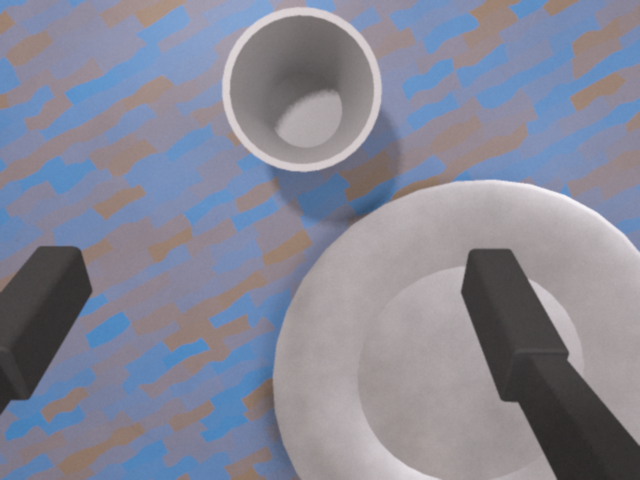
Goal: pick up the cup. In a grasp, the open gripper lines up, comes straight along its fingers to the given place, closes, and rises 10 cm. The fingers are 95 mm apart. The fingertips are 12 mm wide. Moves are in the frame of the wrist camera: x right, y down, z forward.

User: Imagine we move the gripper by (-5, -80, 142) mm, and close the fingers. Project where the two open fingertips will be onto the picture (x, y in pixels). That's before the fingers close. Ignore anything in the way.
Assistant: (199, 103) and (379, 105)

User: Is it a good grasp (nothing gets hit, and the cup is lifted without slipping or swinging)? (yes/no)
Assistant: yes

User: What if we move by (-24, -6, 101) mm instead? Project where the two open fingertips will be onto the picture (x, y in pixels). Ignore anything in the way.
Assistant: (137, 243) and (348, 244)

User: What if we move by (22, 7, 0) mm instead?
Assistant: (176, 297) and (552, 299)

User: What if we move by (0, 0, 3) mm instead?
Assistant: (90, 269) and (459, 271)

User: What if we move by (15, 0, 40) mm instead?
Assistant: (187, 263) and (474, 264)
